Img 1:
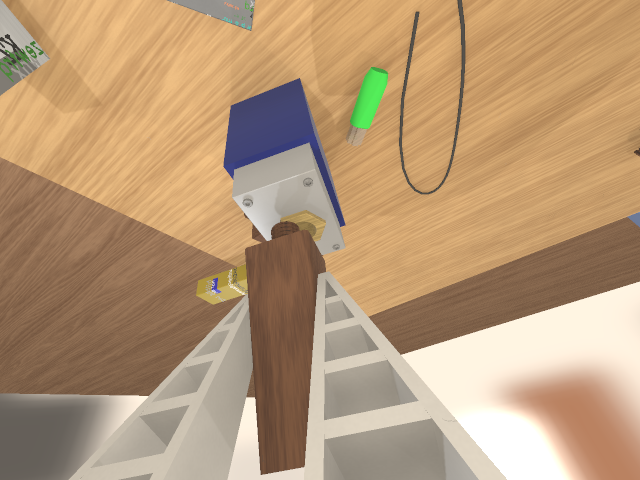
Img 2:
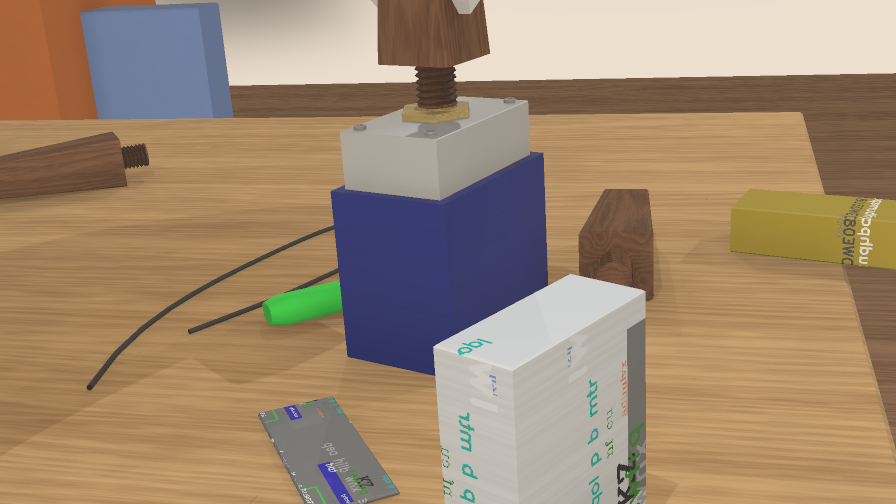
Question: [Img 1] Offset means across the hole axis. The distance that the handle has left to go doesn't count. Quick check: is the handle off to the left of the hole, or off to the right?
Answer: It's off to the left.
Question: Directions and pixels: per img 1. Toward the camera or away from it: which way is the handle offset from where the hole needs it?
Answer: Toward
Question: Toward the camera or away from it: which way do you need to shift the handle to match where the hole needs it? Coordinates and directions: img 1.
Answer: Away
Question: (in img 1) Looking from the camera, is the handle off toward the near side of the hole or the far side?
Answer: Near side
